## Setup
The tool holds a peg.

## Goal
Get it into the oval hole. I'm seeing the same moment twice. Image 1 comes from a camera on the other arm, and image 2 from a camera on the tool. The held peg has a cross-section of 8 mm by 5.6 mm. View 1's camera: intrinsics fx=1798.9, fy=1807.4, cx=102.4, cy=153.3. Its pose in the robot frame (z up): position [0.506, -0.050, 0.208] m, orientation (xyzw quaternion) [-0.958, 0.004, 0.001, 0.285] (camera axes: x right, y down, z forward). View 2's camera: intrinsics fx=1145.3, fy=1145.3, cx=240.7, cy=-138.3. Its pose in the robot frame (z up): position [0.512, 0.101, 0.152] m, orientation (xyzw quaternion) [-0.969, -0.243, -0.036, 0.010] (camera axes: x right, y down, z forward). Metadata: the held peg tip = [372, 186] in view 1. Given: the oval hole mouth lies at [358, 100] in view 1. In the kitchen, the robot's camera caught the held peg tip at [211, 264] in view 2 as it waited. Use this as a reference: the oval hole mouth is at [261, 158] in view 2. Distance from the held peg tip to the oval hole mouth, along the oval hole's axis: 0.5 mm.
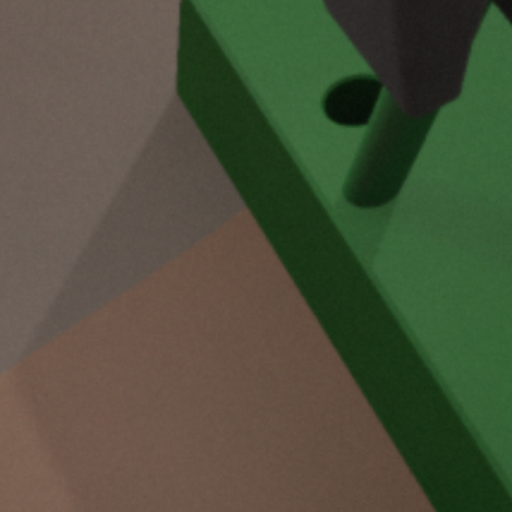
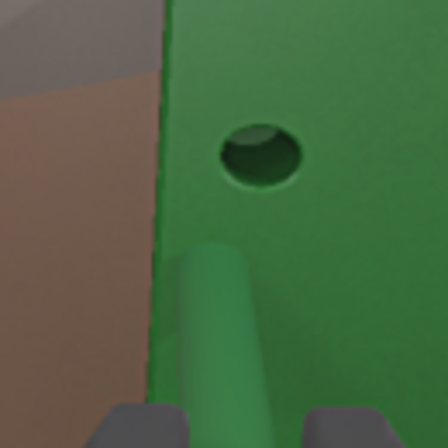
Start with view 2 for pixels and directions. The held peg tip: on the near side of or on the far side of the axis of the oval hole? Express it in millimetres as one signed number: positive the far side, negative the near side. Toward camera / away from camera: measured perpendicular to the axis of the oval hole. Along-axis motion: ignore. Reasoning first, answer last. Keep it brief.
View 2: tip at [211, 264], oval hole at [261, 158]
View 1: tip at [372, 186], oval hole at [358, 100]
Let g be the gap along the axis, d the offset away from view 2's camera, and s the offset to the right in view 2
s ≈ -8.2 mm
In view 2 it looks 8.7 mm out along the axis: 0.26 g + 0.96 d + 0.11 s = 8.7
In view 1 it looks -9.8 mm out along the axis: 0.58 g - 0.46 d + 0.67 s = -9.8
Solving: g = 0.4 mm, d = 9.9 mm
Answer: 9.9

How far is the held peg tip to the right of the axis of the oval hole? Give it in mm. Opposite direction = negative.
-8.2

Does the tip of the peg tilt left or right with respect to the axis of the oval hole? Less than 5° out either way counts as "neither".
neither

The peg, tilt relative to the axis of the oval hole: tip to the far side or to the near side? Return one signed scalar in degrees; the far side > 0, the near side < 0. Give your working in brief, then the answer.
If it were straight, the peg would be seen about 19° from end-on
It's seen about 27° from end-on
Its rear end leans 27 - 19 = 8° to the far side, so its tip points to the near side
Answer: -8

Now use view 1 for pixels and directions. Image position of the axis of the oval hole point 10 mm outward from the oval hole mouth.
[368, 52]

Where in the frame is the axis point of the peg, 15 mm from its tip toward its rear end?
[397, 129]

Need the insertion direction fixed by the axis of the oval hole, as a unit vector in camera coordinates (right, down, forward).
[0.00, 0.55, 0.84]

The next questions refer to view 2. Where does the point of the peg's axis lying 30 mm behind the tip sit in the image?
[226, 434]

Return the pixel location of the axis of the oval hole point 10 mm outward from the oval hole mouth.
[270, 182]

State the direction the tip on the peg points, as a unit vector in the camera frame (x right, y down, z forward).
[-0.07, -0.14, 0.99]

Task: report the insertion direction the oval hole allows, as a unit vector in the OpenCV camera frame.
[-0.08, 0.00, 1.00]

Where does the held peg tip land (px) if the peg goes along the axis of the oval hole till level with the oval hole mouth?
[210, 262]

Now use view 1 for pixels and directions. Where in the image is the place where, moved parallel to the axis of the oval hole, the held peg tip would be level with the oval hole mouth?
[371, 188]
